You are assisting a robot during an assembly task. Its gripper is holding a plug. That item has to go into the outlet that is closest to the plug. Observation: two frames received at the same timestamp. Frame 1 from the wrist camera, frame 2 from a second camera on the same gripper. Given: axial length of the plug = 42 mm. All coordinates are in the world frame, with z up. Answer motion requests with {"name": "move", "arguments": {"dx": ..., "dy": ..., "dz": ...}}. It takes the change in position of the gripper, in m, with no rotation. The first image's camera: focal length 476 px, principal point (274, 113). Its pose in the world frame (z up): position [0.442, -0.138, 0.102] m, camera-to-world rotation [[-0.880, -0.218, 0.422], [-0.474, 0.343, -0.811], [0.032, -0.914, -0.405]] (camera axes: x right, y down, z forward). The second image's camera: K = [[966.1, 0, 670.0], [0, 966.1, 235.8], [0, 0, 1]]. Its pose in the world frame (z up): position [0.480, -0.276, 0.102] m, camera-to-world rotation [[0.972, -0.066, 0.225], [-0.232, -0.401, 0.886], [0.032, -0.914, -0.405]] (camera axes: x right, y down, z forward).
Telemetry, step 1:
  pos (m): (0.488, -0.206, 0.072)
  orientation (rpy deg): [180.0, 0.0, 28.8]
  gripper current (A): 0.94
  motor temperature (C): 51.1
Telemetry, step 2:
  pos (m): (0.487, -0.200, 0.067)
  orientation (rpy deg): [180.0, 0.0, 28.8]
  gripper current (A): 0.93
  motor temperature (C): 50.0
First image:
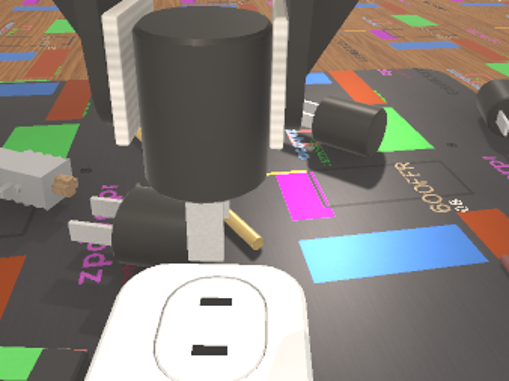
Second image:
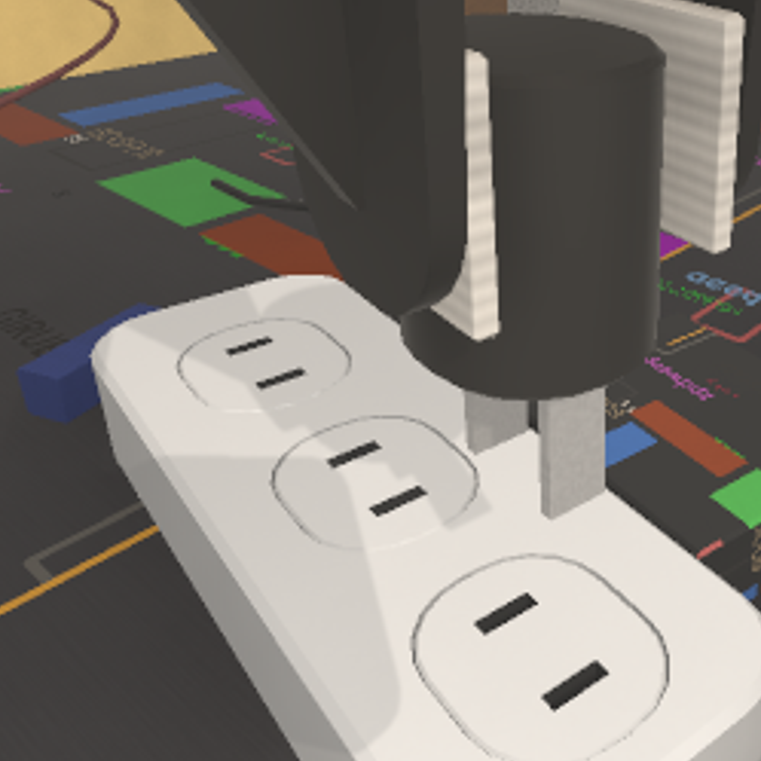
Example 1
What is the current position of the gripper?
(0.487, -0.200, 0.067)

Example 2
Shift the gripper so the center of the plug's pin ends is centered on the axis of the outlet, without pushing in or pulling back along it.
{"name": "move", "arguments": {"dx": 0.000, "dy": 0.000, "dz": 0.000}}
